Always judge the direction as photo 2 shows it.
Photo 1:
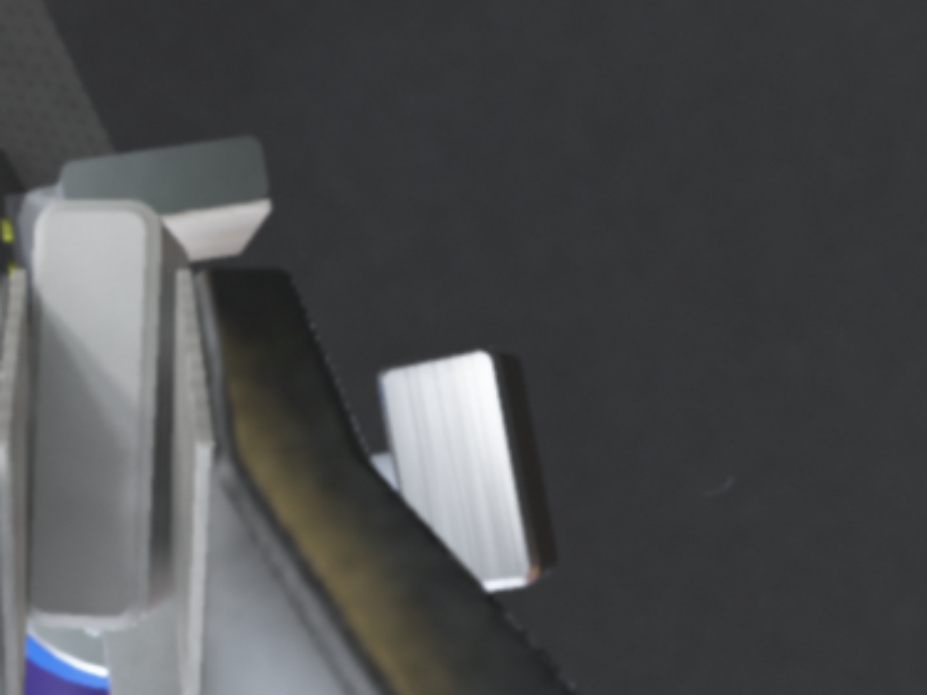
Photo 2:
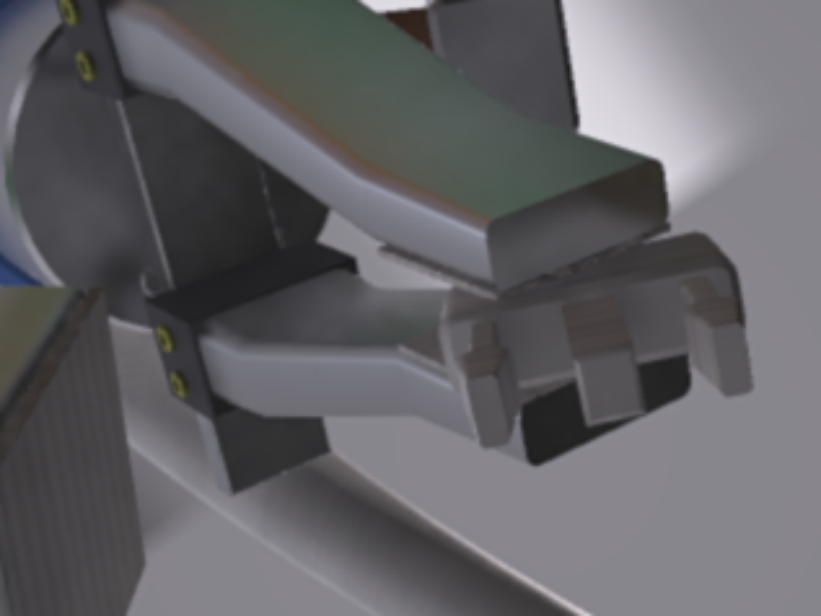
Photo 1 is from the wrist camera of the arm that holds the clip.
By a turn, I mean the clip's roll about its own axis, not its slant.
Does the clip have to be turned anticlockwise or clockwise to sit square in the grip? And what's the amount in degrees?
2 degrees clockwise
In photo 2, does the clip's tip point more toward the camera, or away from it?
Toward
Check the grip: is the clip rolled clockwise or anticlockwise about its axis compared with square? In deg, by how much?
2 degrees anticlockwise
